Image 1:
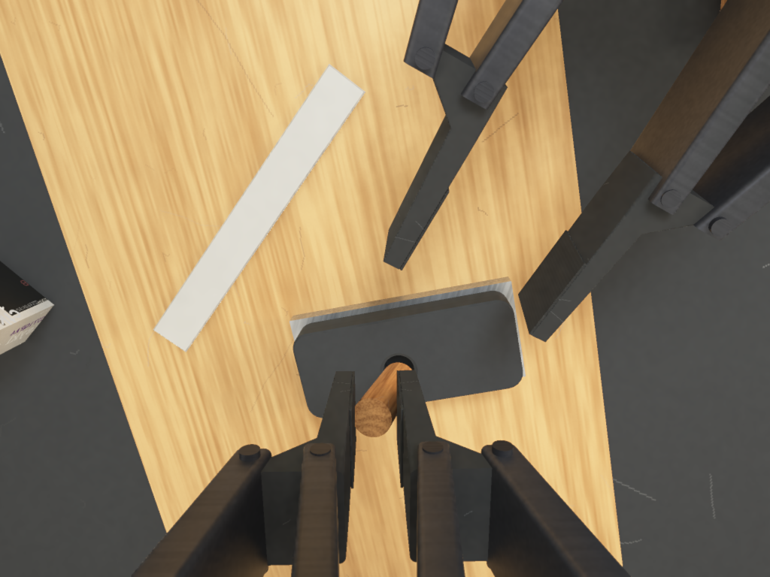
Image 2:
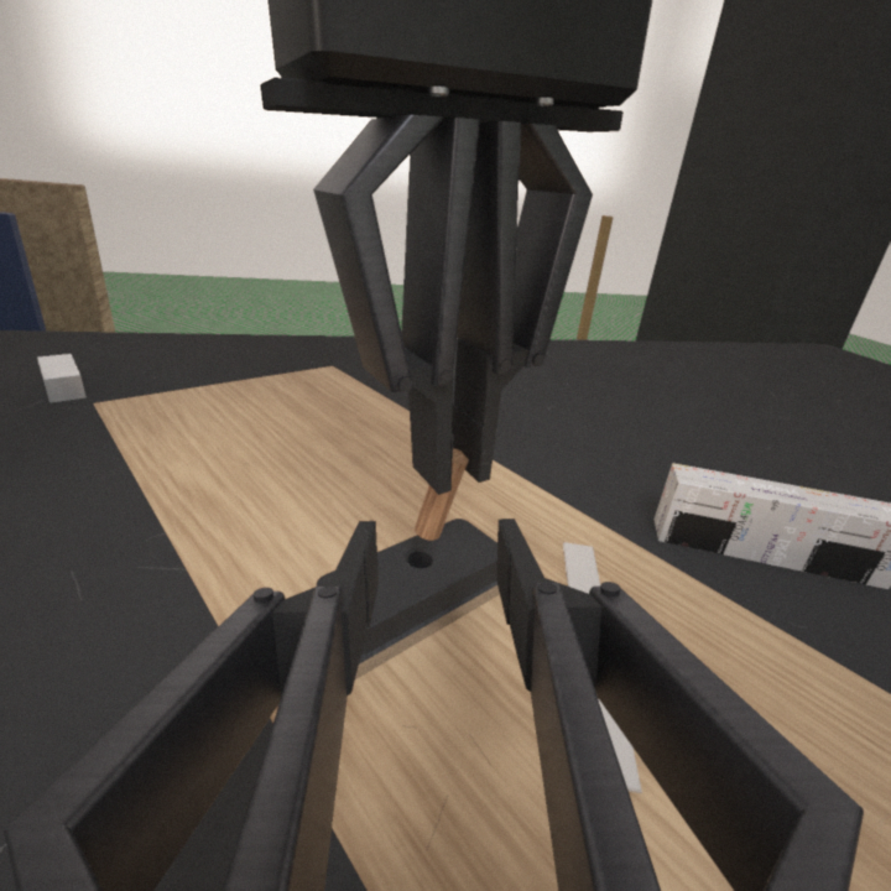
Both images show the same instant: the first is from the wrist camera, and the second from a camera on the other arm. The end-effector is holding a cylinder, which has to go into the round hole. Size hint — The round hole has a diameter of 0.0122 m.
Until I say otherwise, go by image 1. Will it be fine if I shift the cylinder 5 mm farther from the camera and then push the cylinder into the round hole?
No. Swing the cylinder's back end 10 deg right and 7 deg farther from the camera, pivoting on its tip. Then make that move, and guide it straight in.
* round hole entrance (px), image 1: (398, 371)
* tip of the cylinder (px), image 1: (398, 378)
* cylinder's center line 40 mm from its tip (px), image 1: (371, 417)
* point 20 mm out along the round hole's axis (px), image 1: (397, 393)
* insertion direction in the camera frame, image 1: [0.05, -0.26, 0.96]
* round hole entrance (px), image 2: (420, 557)
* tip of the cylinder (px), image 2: (427, 531)
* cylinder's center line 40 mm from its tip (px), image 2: (454, 455)
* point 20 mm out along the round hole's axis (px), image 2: (423, 522)
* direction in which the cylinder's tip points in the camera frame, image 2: [-0.29, 0.84, 0.46]
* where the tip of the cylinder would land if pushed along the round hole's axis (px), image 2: (424, 564)
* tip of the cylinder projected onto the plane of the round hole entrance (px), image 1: (400, 358)
